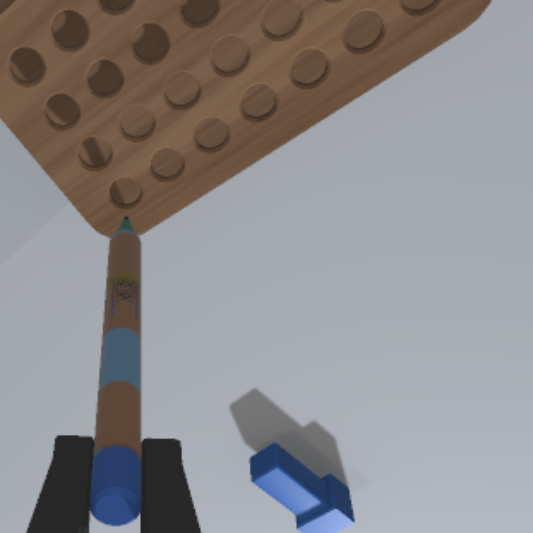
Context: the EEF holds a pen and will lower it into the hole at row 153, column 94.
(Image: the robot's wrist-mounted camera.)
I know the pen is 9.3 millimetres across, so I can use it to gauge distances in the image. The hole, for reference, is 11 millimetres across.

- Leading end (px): [126, 217]
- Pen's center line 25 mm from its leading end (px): [125, 250]
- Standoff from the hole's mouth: 38.8 mm
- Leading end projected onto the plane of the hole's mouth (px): [131, 157]

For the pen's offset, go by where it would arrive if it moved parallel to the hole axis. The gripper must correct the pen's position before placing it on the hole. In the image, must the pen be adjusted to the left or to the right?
To the left

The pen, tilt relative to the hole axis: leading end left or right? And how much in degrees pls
Left, 1°

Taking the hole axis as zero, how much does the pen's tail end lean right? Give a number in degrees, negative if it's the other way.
1

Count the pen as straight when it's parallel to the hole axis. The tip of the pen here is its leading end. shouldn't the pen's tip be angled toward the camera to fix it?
yes
